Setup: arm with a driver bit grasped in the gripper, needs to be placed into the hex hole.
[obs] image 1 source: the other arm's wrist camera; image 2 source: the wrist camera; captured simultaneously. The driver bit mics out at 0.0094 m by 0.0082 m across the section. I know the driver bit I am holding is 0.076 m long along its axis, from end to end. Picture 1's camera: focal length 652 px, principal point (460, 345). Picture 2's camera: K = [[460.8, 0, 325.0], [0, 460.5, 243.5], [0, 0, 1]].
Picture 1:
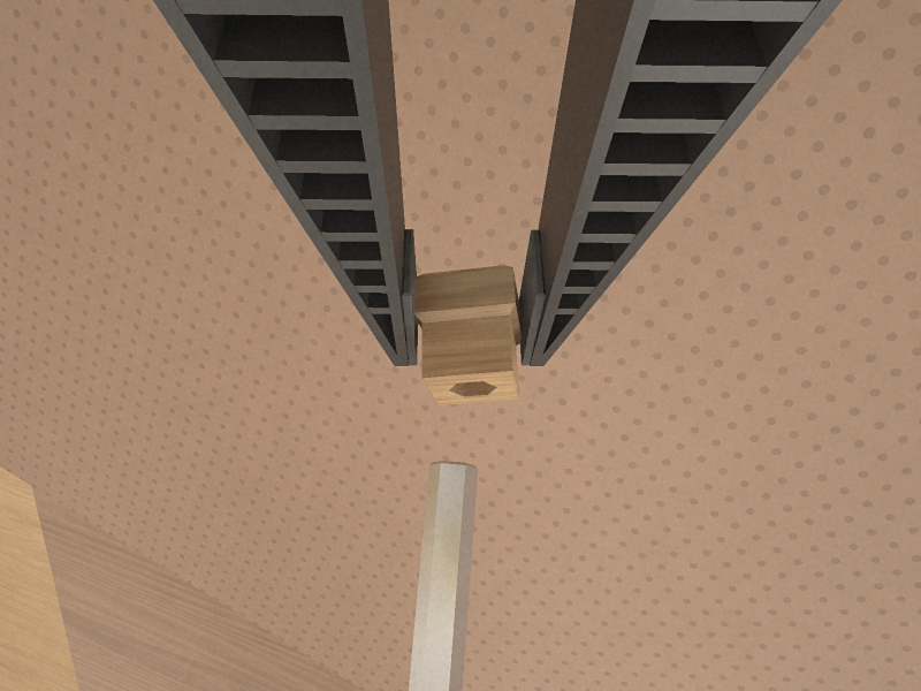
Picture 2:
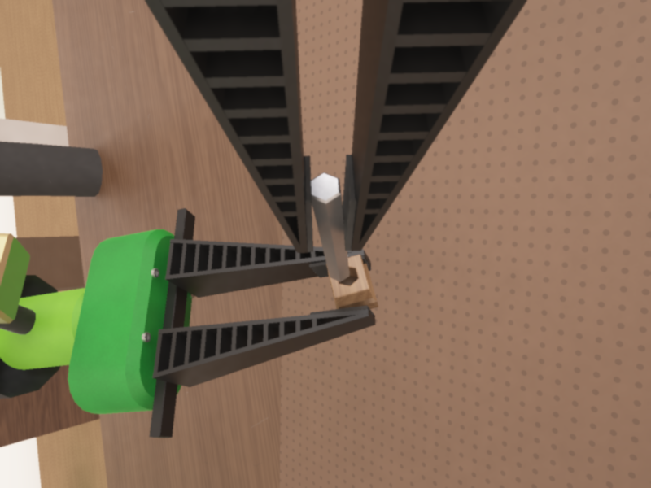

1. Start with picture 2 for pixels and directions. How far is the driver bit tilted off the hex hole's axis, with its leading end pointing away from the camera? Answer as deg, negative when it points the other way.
8
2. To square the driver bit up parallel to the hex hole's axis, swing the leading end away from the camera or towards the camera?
Towards
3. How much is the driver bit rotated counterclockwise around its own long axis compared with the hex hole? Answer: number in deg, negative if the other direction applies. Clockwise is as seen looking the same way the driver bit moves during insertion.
-9
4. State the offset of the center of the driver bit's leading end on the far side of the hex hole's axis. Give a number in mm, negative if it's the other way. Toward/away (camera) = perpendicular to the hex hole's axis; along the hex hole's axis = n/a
-3.8
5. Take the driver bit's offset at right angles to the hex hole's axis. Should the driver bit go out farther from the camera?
Yes
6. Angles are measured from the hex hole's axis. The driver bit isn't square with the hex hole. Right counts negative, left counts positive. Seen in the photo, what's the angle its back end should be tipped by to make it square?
4°
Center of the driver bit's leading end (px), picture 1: (453, 463)
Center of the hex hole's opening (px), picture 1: (473, 390)
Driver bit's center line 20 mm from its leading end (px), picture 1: (444, 572)
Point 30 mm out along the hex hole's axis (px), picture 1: (478, 541)
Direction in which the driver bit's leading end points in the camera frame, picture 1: [0.08, -0.95, 0.30]
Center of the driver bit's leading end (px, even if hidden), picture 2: (339, 271)
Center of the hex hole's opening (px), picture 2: (347, 275)
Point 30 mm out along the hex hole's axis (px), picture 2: (335, 247)
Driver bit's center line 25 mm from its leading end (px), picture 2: (336, 251)
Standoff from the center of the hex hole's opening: 15.5 mm
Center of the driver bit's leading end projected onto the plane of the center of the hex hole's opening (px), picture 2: (345, 284)
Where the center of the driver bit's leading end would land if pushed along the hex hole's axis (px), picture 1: (451, 388)
